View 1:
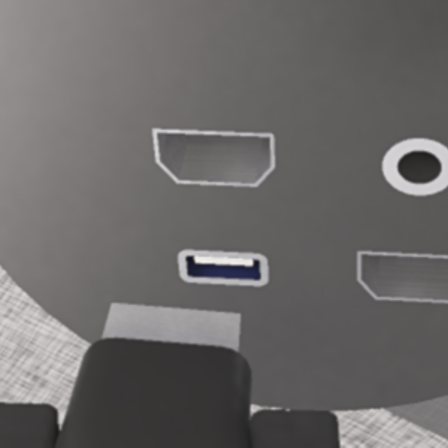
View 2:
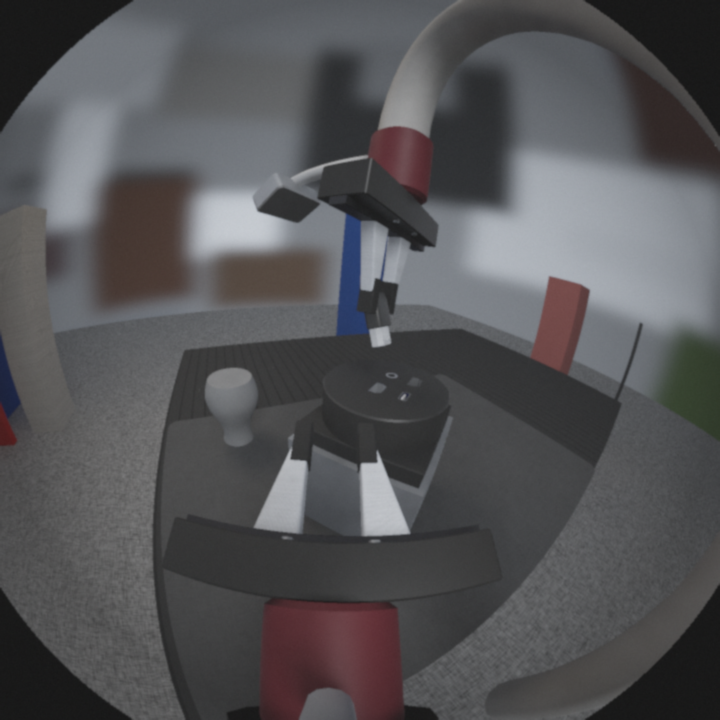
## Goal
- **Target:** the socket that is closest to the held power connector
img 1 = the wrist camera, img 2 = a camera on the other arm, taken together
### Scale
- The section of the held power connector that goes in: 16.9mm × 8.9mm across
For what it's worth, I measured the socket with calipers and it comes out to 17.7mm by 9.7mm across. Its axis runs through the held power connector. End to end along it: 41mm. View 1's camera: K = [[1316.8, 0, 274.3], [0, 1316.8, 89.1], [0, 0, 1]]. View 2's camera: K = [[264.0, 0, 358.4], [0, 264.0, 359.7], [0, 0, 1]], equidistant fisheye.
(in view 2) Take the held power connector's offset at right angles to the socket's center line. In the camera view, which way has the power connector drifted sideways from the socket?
To the left
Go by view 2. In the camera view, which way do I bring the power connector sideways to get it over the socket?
To the right
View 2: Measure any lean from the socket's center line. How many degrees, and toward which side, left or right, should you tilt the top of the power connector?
17 degrees, right
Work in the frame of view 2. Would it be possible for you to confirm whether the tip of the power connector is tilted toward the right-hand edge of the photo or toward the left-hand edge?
It is tilted toward the right-hand edge.
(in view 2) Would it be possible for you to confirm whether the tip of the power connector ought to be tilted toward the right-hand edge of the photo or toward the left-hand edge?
It ought to be tilted toward the left-hand edge.
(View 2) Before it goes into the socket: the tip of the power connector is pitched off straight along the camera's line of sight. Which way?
Toward the lens
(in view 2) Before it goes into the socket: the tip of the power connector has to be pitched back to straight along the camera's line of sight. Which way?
Away from the lens
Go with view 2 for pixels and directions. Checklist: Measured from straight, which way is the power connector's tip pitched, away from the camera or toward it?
The tip is pitched 14° toward the camera.
